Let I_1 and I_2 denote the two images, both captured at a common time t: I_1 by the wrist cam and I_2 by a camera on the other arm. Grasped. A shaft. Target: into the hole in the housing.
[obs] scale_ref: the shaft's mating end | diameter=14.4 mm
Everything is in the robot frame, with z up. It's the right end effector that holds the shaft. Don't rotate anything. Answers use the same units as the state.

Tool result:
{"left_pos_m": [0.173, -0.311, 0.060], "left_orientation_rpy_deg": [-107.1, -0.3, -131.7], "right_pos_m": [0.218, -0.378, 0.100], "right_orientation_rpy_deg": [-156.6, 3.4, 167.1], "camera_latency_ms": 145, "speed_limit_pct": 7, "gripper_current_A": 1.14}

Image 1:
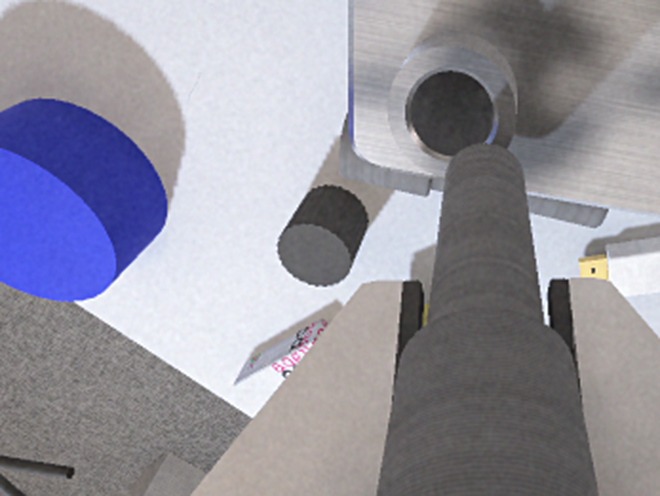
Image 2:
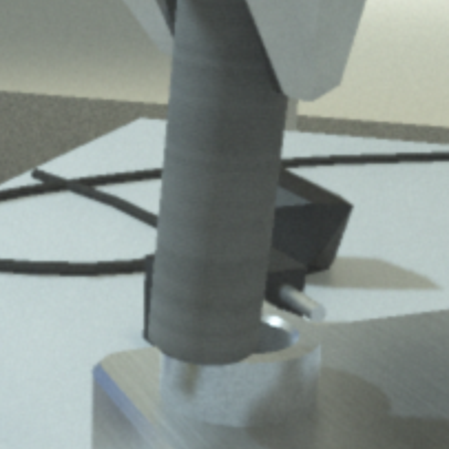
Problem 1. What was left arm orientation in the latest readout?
[-107.1, -0.3, -131.7]
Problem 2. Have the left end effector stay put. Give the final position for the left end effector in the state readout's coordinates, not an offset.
[0.173, -0.311, 0.060]
